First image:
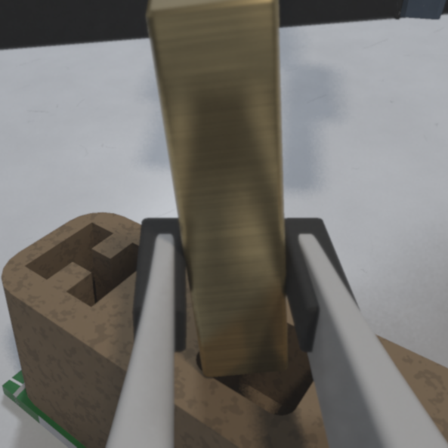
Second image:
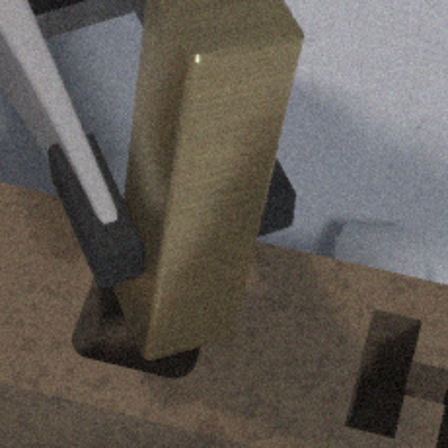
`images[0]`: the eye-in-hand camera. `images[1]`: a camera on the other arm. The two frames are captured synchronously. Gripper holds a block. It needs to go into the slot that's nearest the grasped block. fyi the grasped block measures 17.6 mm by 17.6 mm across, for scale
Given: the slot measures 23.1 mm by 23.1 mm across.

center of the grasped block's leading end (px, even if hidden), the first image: (241, 341)
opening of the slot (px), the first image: (263, 354)
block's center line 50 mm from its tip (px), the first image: (222, 141)
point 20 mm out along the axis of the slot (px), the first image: (271, 284)
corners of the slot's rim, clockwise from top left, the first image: (244, 301), (335, 346), (286, 423), (188, 363)
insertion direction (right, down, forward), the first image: [0.00, 0.86, 0.51]
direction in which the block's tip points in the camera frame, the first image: [0.13, 0.84, 0.52]
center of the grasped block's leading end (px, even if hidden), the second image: (173, 313)
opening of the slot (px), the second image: (145, 314)
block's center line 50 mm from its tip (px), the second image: (205, 126)
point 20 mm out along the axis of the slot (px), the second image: (142, 253)
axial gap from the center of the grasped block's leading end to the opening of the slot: 1 mm
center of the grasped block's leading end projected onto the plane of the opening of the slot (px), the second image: (173, 316)
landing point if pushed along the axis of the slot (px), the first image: (241, 346)
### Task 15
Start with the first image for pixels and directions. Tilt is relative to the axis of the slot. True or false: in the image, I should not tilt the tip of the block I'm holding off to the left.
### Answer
False
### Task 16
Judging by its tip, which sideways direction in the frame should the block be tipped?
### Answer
Left
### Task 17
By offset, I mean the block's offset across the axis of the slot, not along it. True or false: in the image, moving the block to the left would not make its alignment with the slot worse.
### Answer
False
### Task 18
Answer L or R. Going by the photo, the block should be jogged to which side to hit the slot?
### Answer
R
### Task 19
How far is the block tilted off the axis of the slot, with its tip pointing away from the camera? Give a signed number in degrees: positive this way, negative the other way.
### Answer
3
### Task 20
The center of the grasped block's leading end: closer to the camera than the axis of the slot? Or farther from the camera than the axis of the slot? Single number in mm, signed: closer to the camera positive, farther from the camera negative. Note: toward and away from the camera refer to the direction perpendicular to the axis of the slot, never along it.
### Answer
-1
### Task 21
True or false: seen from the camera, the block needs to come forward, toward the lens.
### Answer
True
